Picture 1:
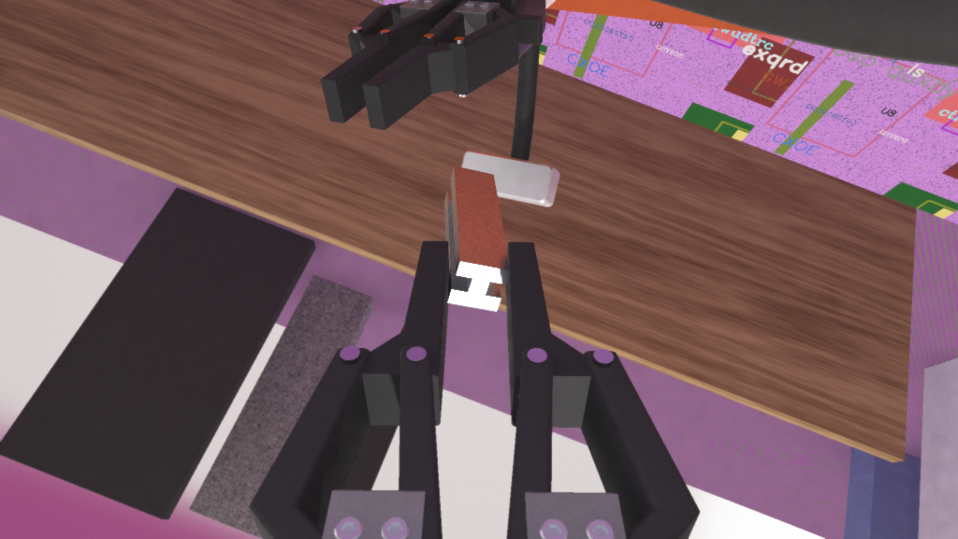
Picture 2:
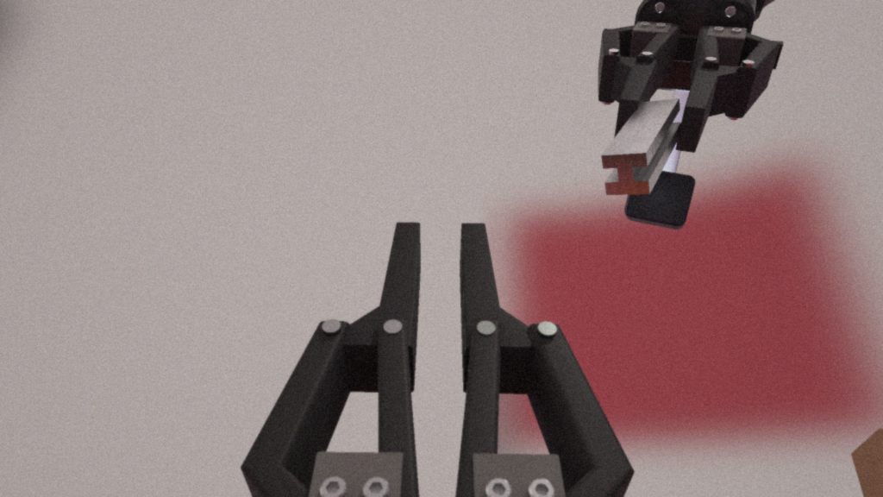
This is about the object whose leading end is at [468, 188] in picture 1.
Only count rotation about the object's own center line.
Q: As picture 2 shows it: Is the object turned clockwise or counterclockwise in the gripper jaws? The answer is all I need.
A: Counterclockwise
